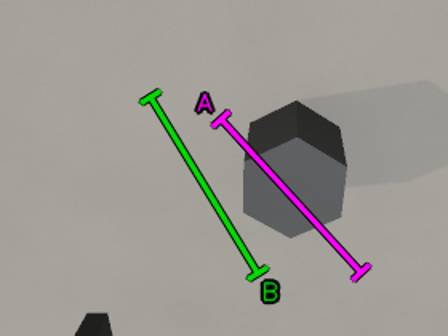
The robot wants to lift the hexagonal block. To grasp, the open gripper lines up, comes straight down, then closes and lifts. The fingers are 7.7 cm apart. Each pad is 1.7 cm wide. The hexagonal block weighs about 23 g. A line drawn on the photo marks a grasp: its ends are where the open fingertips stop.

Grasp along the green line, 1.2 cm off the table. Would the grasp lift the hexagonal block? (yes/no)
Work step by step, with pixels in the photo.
Open fingertips: (150, 97) and (257, 273)
Way in: clear.
Between the pads: nothing. They close 0.5 cm to the side of it.
Answer: no
